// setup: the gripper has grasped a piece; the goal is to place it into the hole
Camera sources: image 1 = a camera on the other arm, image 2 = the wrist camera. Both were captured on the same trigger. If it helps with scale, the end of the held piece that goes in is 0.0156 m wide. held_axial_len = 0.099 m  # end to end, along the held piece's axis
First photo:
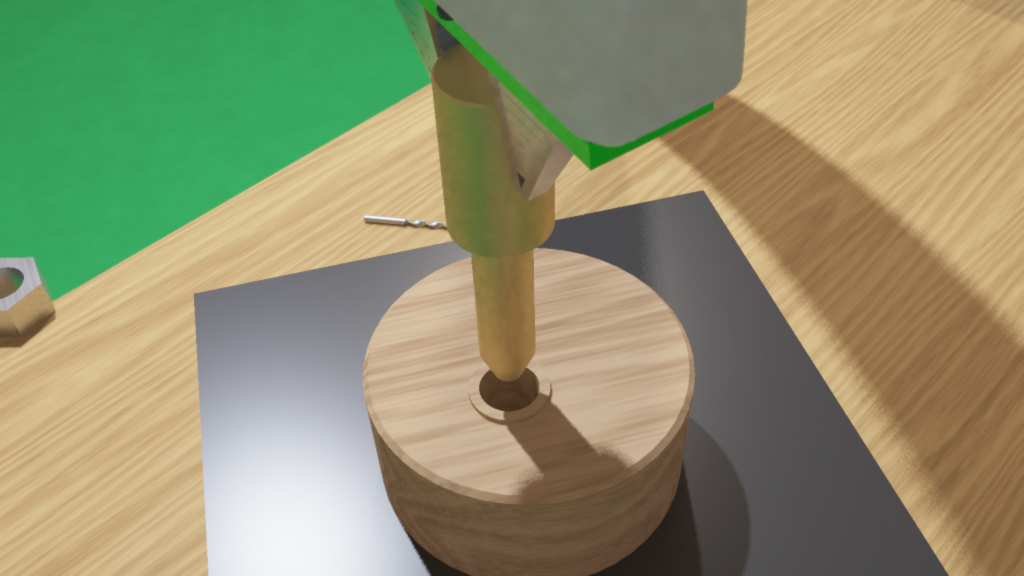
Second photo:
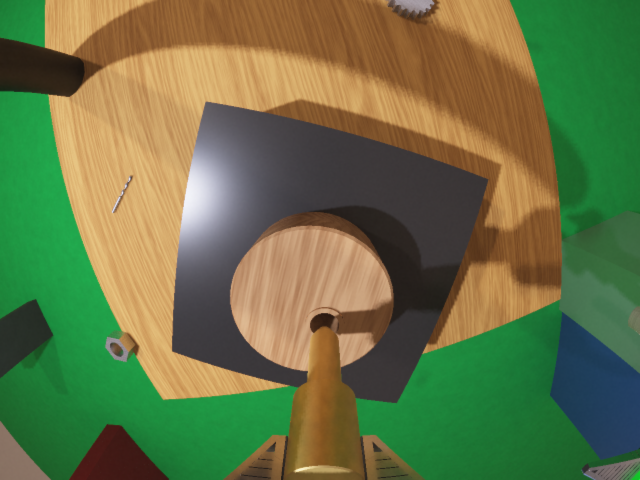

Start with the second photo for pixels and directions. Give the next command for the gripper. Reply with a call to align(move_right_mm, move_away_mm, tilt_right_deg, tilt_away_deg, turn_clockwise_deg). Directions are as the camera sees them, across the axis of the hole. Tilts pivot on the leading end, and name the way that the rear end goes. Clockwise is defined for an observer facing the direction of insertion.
align(0.0, 0.0, 0, 0, 0)
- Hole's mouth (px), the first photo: [509, 386]
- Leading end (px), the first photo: [508, 369]
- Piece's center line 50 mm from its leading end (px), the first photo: [501, 239]
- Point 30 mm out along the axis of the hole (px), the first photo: [505, 315]
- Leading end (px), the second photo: [324, 332]
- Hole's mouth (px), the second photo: [324, 325]
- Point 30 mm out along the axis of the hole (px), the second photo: [324, 355]
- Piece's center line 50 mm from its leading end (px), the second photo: [324, 391]
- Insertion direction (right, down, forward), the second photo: [0.00, -0.24, 0.97]
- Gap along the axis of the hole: 8 mm
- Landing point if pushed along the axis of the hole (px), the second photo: [324, 325]
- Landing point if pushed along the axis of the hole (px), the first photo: [509, 386]
